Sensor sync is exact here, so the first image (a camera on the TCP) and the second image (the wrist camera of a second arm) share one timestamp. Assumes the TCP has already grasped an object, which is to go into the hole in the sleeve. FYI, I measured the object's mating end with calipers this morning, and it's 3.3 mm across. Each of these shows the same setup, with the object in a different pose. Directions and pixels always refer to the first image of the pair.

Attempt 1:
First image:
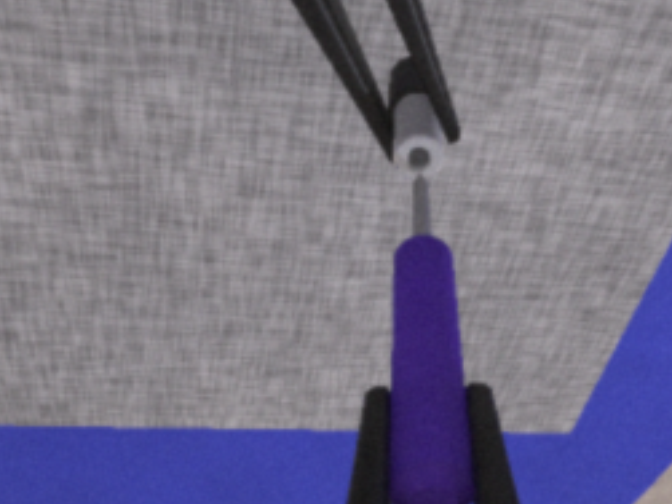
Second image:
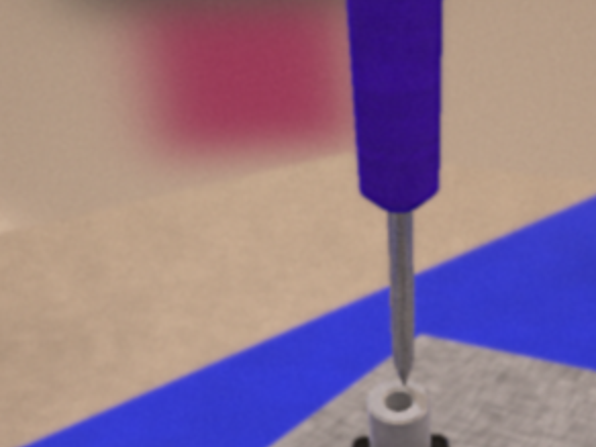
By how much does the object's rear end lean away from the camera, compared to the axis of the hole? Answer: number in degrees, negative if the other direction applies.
0.0
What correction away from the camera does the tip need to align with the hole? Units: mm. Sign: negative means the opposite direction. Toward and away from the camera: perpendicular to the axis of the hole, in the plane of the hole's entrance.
-3.1

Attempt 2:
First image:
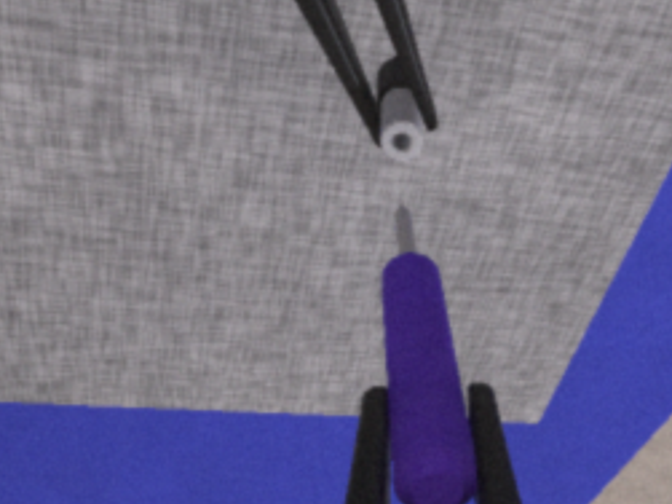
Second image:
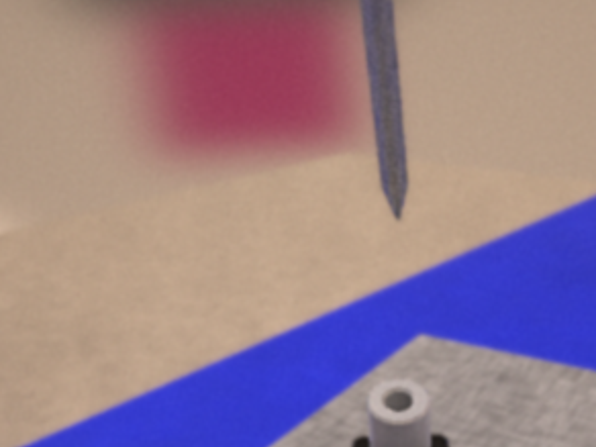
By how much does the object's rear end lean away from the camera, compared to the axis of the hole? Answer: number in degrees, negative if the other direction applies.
-4.4
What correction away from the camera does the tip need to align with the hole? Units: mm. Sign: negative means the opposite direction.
-1.1

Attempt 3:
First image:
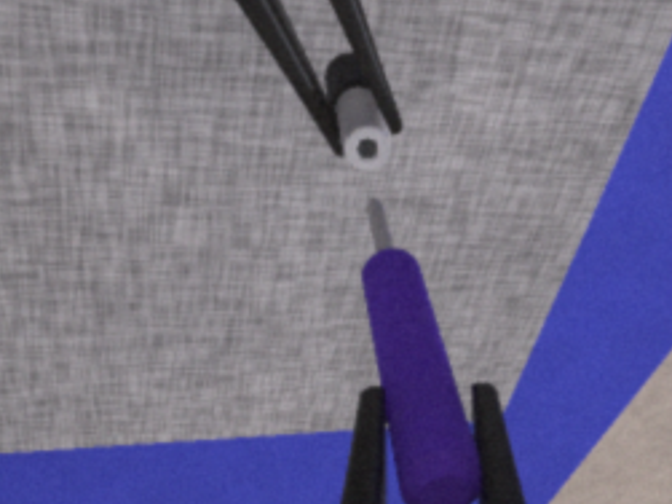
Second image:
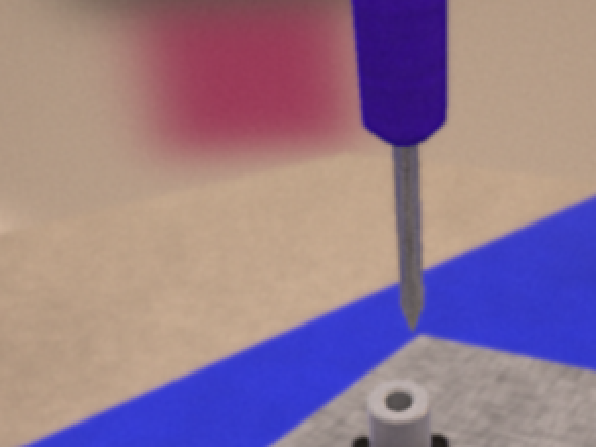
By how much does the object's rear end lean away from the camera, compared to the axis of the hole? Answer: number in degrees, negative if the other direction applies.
-3.4
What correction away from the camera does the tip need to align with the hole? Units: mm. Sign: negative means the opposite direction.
-6.5
